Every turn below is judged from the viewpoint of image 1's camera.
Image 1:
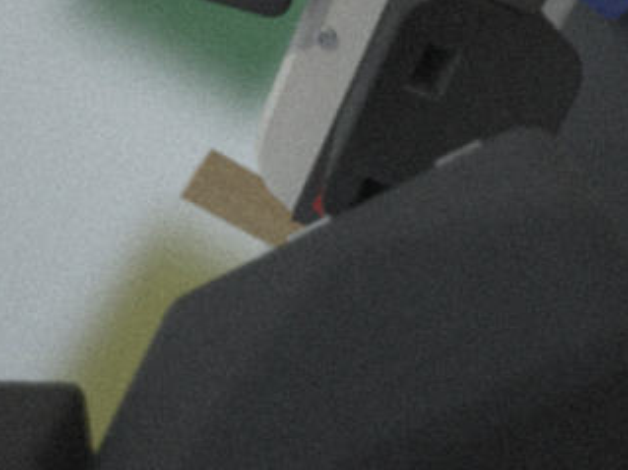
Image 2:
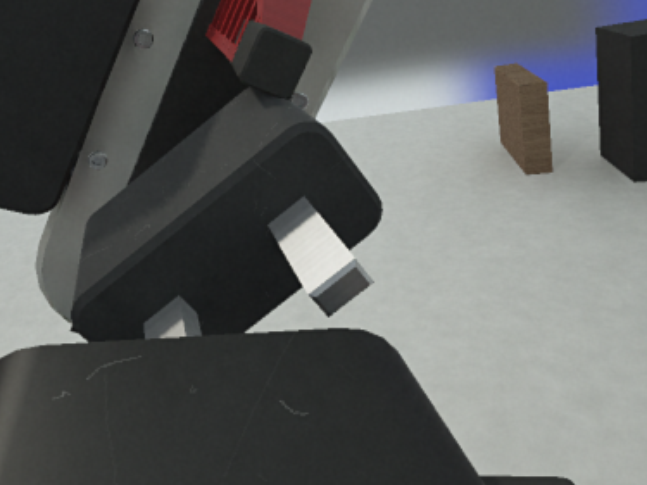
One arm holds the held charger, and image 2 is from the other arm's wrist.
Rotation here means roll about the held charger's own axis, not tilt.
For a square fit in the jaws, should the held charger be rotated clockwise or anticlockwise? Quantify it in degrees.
Clockwise, 29 deg
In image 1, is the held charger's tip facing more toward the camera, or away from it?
Away
